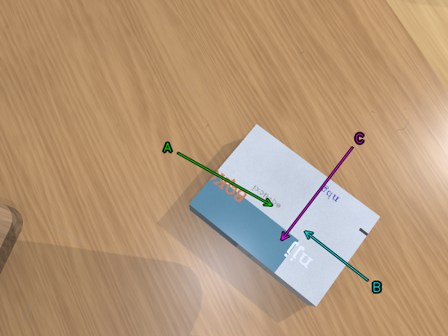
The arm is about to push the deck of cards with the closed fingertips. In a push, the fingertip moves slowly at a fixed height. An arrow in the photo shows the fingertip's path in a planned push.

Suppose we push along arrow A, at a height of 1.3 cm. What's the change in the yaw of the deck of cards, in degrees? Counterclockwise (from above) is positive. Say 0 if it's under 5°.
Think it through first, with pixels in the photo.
The push goes from [178, 153] to [271, 205].
In the photo, it goes mostly right.
The center of mass is at [281, 213].
The push's line passes through the center of mass.
Pushing right, through the center of mass, slides it with almost no turn.
Answer: 0
